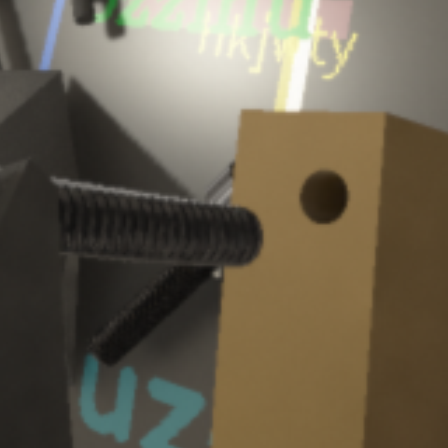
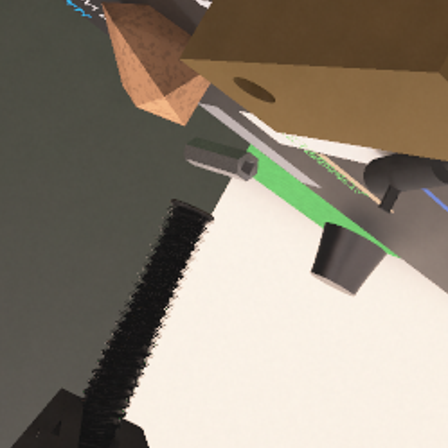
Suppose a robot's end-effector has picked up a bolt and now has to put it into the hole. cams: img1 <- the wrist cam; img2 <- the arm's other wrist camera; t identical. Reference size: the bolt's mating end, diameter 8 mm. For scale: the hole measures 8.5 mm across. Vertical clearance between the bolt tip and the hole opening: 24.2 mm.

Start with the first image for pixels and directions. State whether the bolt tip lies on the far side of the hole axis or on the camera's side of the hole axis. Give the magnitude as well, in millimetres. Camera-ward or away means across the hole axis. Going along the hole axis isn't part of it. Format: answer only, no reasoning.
camera's side, 3.9 mm

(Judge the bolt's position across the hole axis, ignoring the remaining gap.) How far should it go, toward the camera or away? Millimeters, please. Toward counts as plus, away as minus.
-3.9 mm

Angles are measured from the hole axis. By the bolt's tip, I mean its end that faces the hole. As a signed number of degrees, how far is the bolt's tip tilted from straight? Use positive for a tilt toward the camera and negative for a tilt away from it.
+4°

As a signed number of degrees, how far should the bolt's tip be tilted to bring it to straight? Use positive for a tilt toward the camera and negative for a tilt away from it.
-4°

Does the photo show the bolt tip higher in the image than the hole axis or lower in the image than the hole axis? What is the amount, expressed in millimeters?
lower, 7.1 mm

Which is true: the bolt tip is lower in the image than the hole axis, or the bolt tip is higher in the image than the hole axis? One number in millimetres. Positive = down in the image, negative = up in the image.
7.1

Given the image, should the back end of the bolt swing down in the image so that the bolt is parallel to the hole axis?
no
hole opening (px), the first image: [323, 197]
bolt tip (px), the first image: [240, 237]
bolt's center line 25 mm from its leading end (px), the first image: [83, 220]
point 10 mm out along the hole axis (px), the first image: [286, 190]
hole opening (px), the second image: [254, 90]
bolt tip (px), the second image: [193, 208]
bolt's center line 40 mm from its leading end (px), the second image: [85, 444]
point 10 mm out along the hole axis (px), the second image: [227, 139]
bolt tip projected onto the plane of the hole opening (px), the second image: [264, 81]
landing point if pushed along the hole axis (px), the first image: [340, 246]
